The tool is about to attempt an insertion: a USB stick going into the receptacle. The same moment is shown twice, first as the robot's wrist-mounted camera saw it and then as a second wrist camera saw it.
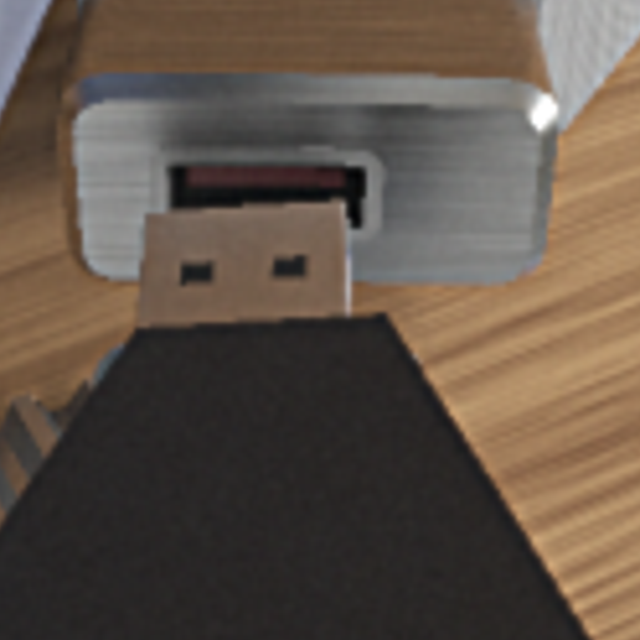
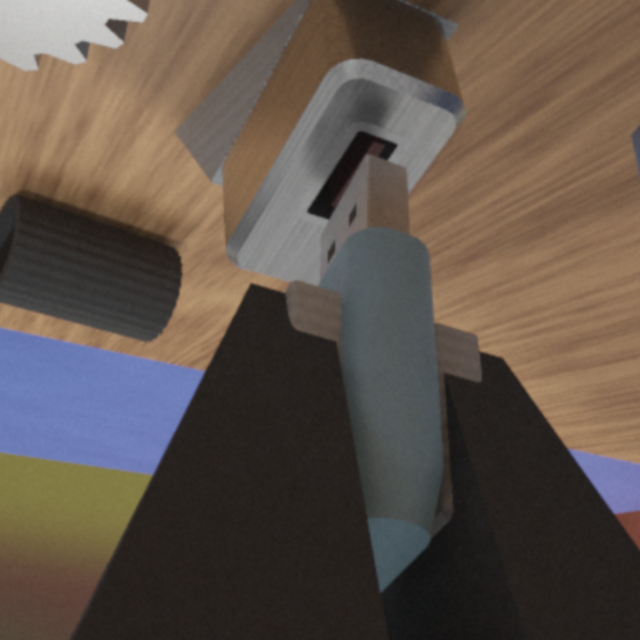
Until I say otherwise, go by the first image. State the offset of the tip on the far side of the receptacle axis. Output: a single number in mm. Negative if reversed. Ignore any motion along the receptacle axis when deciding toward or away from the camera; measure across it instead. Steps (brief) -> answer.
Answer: The first image: tip at (247, 232), receptacle at (266, 195)
The second image: tip at (362, 201), receptacle at (350, 179)
Let g be the gap along the axis, d the offset away from the first image's camera, and s the offset to the right in the first image
s ≈ -1.0 mm
In the first image it looks 2.2 mm out along the axis: 0.57 g + 0.82 d + 0.01 s = 2.2
In the second image it looks 2.4 mm out along the axis: 0.67 g - 0.46 d + 0.58 s = 2.4
Solving: g = 4.3 mm, d = -0.3 mm
=> -0.3

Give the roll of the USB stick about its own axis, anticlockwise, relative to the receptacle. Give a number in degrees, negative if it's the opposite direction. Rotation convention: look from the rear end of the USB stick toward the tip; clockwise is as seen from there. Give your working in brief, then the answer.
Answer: Across its tip, its midline runs from (148, 238) to (347, 226)
Matched to the receptacle, that would run from (147, 232) to (347, 232)
So it's rolled about 4° anticlockwise
=> 4

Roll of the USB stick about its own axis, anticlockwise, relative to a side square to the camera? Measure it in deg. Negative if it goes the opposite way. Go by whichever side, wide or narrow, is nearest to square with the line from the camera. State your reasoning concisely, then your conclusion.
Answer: Across its tip, its midline runs from (148, 238) to (347, 226)
Square to the camera, that would run from (147, 230) to (347, 234)
So it's rolled about 6° anticlockwise
=> 6

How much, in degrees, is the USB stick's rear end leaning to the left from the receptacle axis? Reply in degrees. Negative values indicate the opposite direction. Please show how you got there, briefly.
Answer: Tip at (247, 232)
10 mm back along its center line: (245, 352)
If it were straight, that would be at (241, 337)
The difference has a component of 5.3 px to the right
At about 17.89 px/mm, that's 5.3 / 17.89 = 0.3 mm
Its rear end leans asin(0.3 / 10) = 2° that way, so its tip points to the left
=> -2

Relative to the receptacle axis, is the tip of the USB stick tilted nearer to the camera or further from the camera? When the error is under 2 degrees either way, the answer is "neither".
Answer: Nearer

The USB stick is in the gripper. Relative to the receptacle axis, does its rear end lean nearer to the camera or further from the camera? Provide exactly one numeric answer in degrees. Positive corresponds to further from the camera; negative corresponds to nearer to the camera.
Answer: 6
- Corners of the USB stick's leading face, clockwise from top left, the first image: (143, 210), (345, 197), (349, 254), (153, 265)
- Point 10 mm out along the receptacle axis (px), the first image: (261, 294)
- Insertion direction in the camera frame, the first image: [0.02, -0.71, 0.70]
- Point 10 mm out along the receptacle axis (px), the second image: (361, 247)
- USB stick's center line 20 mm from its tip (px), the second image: (363, 350)
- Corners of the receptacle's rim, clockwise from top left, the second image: (358, 129), (399, 143), (343, 224), (305, 212)
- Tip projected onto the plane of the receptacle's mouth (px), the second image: (357, 173)
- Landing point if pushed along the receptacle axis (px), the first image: (250, 191)

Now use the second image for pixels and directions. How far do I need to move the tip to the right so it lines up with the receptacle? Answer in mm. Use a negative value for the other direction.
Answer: -0.8

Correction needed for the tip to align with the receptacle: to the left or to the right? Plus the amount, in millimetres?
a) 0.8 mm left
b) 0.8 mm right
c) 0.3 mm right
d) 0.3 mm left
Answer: a
